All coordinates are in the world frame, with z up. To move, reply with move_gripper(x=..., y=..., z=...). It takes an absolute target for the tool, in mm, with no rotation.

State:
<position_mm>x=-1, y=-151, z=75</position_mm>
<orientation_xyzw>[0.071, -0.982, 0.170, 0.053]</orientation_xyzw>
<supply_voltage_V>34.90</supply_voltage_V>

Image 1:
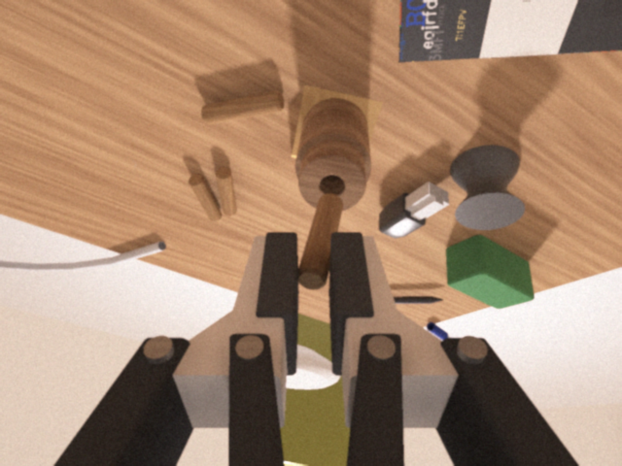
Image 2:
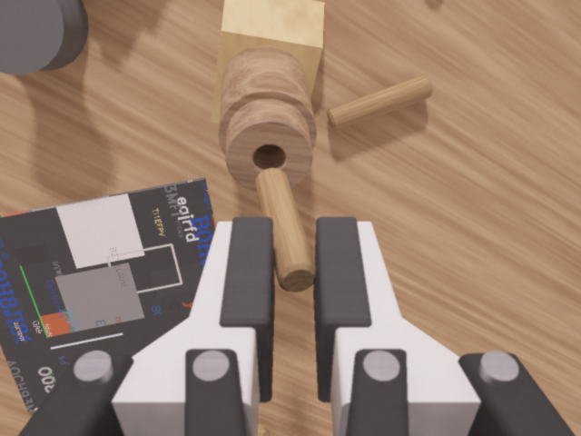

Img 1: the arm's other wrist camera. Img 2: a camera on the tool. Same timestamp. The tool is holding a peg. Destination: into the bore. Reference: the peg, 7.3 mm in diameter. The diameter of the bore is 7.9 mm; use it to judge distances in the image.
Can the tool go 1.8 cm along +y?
move_gripper(x=-1, y=-133, z=75)

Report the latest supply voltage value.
34.90 V
